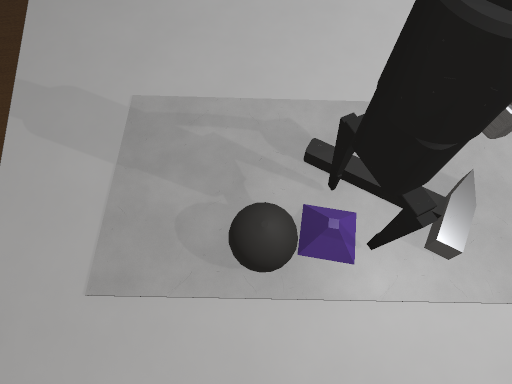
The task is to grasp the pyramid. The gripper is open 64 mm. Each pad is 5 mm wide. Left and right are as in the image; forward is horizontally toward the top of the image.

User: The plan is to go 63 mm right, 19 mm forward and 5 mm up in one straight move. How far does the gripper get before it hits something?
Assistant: About 21 mm
